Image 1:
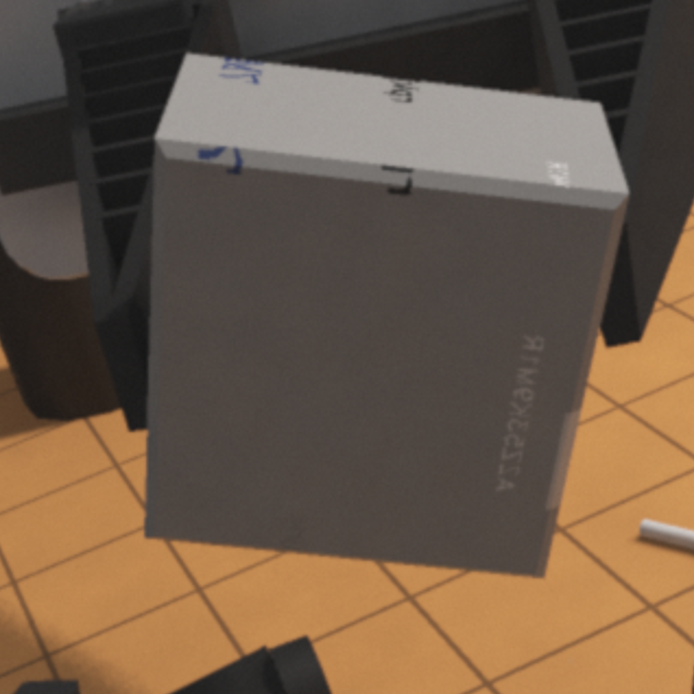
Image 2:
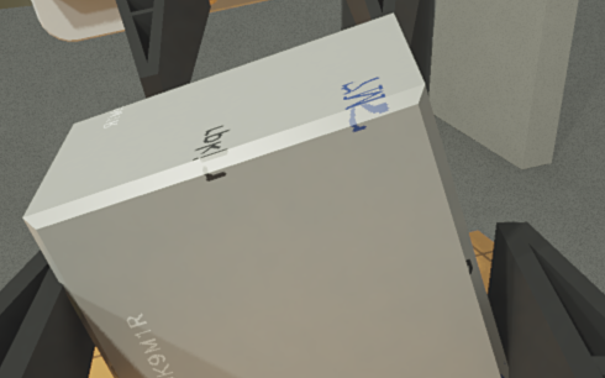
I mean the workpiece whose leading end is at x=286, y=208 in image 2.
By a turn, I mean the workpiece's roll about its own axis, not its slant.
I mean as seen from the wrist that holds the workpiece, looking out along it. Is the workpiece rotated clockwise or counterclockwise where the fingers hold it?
Counterclockwise
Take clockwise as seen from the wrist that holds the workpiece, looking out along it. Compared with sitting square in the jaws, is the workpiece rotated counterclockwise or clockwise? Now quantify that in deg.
18 deg counterclockwise
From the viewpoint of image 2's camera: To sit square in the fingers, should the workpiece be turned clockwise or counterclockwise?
Clockwise
